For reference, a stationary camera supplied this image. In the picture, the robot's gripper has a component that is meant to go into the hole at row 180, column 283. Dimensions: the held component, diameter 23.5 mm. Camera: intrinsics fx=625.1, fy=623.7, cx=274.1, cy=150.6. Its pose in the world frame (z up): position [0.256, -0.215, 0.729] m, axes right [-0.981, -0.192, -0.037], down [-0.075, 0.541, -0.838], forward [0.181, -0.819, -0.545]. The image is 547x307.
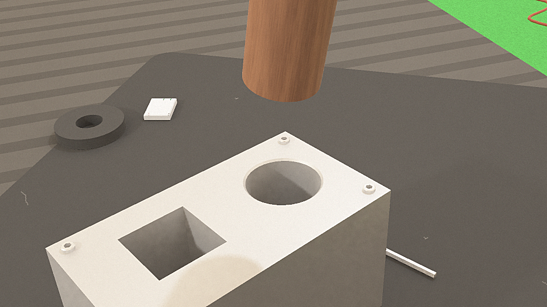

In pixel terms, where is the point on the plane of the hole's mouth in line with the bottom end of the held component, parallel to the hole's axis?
(286,214)
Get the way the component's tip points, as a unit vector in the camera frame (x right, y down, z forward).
[-0.11, 0.75, 0.65]
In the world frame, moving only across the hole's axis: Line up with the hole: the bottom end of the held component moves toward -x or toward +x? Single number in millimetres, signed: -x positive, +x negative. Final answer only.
-4.7
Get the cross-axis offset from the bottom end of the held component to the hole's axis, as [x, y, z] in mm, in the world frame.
[4.7, -19.8, 0.0]
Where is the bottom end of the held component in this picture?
(281,78)
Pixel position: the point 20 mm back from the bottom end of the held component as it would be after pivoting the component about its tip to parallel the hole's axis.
(279,13)
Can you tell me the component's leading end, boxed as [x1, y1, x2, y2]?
[242, 56, 320, 101]
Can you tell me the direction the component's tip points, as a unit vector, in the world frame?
[0.17, -0.11, -0.98]
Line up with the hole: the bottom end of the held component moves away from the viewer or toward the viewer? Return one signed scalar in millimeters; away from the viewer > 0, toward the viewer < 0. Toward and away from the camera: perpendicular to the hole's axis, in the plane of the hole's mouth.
20.3
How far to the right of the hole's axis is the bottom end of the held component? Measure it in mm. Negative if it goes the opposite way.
0.7
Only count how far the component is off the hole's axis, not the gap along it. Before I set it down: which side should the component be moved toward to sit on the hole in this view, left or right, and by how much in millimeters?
Left, 0.7 millimeters
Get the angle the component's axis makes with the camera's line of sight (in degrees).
55.9 deg
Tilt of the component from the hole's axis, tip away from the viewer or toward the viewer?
Away
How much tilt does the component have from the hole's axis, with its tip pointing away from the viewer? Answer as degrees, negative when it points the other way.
8.2
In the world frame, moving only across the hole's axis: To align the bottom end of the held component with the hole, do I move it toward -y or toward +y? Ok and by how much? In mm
-y, 19.8 mm
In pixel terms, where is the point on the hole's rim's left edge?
(245,181)
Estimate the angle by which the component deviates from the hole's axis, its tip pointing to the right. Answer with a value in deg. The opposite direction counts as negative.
-8.6
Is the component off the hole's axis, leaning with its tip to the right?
No
